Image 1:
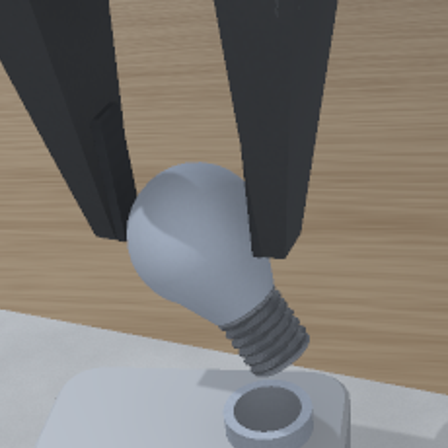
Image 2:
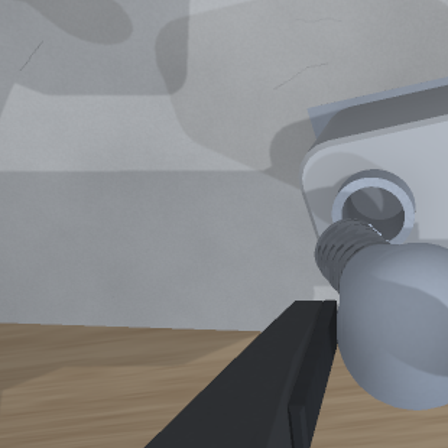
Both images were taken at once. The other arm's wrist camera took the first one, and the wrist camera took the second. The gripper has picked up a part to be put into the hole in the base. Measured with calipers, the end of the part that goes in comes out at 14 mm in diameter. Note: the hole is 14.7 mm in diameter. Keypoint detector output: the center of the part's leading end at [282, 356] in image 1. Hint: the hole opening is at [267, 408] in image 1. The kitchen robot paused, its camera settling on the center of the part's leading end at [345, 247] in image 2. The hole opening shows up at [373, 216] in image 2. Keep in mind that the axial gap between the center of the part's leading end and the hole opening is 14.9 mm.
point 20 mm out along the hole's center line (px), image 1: [259, 334]
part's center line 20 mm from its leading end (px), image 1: [226, 277]
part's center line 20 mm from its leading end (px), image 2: [389, 293]
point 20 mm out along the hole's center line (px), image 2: [362, 257]
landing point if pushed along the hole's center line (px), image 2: [354, 217]
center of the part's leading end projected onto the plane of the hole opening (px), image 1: [286, 410]
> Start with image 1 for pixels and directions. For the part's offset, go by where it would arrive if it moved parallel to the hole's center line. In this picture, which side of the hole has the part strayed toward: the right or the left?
It has strayed toward the right.
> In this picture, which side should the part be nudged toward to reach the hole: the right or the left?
It should be nudged toward the left.
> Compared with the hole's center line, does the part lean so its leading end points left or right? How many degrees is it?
28° right
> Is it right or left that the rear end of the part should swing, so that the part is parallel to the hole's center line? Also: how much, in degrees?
28° right
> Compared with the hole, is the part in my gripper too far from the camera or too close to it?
It's too close to the camera.
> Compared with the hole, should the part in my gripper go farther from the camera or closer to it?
It should go farther from the camera.
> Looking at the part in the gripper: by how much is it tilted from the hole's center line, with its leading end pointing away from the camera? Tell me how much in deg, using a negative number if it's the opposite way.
-15
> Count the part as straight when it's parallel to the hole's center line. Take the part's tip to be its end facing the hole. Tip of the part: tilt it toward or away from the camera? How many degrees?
Away, 15°
